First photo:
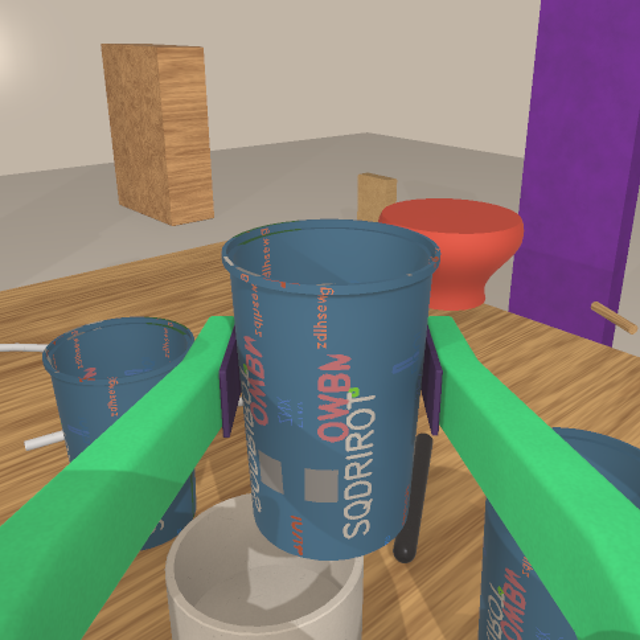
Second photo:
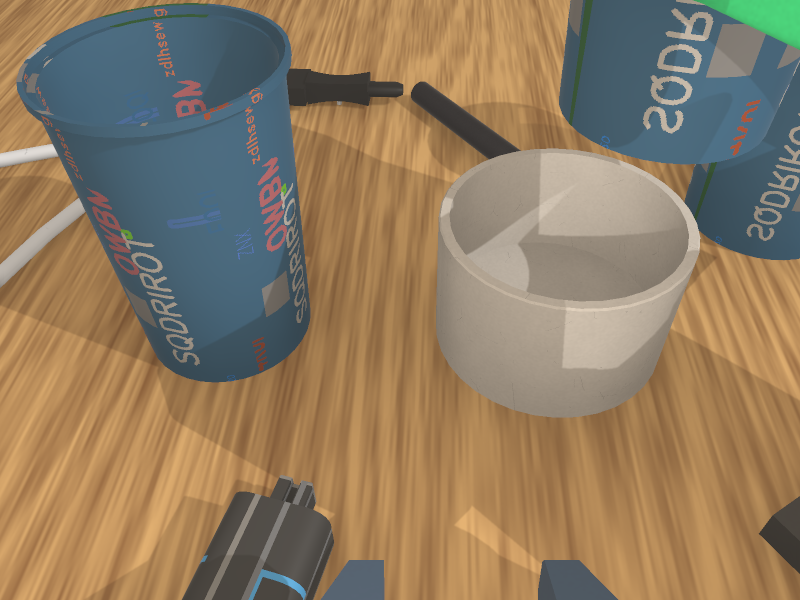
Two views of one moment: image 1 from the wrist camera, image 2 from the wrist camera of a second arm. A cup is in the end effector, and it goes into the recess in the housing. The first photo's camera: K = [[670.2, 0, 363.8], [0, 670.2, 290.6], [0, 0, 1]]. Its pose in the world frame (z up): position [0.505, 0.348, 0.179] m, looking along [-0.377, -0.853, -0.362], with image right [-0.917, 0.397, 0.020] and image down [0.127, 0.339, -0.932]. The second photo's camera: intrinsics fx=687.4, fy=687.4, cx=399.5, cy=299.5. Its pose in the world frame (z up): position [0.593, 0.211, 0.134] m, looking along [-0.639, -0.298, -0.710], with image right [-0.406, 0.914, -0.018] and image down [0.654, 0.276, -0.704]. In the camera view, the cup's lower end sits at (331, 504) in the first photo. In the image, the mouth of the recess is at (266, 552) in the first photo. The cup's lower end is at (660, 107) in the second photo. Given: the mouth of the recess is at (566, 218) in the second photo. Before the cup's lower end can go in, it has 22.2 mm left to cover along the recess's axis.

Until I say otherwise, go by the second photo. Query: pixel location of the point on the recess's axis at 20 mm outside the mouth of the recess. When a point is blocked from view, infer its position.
(581, 141)

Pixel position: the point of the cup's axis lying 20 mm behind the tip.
(687, 12)

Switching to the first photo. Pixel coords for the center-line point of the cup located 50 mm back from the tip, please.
(331, 338)

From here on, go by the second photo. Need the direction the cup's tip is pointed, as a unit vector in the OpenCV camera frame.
[0.02, 0.70, 0.71]

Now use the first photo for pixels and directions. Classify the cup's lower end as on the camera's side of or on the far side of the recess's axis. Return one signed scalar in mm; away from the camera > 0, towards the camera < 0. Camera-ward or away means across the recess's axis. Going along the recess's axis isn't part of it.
-7.5

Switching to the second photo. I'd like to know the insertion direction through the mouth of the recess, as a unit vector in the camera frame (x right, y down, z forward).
[0.02, 0.70, 0.71]

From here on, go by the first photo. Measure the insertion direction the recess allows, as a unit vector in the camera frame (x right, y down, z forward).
[-0.02, 0.93, 0.36]

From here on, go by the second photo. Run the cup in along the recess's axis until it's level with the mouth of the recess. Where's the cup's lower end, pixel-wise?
(636, 193)

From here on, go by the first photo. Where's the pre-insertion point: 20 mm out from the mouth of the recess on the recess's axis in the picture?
(264, 496)

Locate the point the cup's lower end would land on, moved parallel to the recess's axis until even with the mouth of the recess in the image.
(331, 567)

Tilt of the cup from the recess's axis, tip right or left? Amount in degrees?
0 deg
